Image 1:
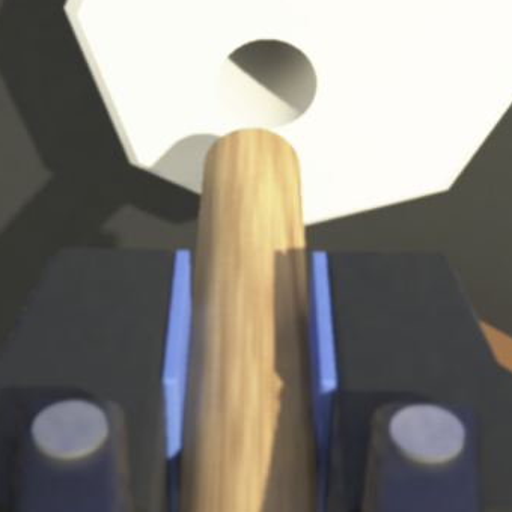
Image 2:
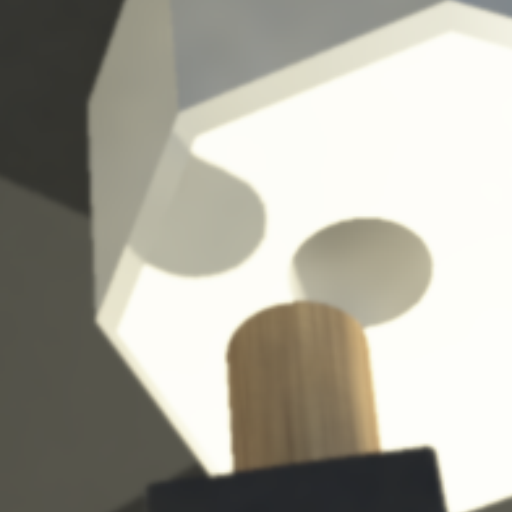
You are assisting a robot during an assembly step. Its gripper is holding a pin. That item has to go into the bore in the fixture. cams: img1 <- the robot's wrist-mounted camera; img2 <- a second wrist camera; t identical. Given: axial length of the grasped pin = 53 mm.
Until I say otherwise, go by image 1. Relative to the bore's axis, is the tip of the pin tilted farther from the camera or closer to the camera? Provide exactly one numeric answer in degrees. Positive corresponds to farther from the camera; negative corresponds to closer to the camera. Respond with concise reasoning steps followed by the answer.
If it were straight, the pin would be seen about 31° from end-on
It's seen about 32° from end-on
Its tail end leans 32 - 31 = 1° farther from the camera, so its tip points closer to the camera
So: -1
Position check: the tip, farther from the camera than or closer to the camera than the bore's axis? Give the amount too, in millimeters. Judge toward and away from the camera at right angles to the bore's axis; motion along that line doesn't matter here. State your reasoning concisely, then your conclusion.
Image 1: tip at x=252, y=169, bore at x=267, y=84
Image 2: tip at x=297, y=354, bore at x=360, y=274
Let g be the gap along the axis, d the offset away from image 1's camera, and s the offset to the right in image 1
s ≈ -1.6 mm
In image 1 it looks 8.5 mm out along the axis: 0.45 g + 0.89 d + 0.01 s = 8.5
In image 2 it looks 4.7 mm out along the axis: 0.67 g - 0.01 d + 0.74 s = 4.7
Solving: g = 8.9 mm, d = 5.1 mm
So: 5.1 mm farther
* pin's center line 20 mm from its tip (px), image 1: x=250, y=292
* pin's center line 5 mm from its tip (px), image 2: x=302, y=407
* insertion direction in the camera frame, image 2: [-0.13, -0.77, 0.62]
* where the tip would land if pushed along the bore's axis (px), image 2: x=287, y=268
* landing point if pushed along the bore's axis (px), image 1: x=252, y=127
